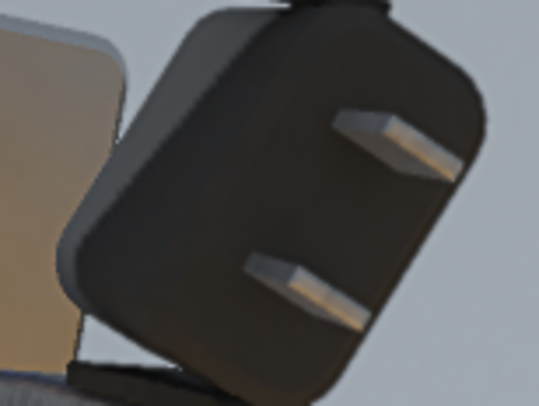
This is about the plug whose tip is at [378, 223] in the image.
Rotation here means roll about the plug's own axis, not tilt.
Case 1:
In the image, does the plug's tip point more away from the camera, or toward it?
Toward

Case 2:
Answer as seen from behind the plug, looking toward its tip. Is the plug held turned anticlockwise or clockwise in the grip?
Anticlockwise
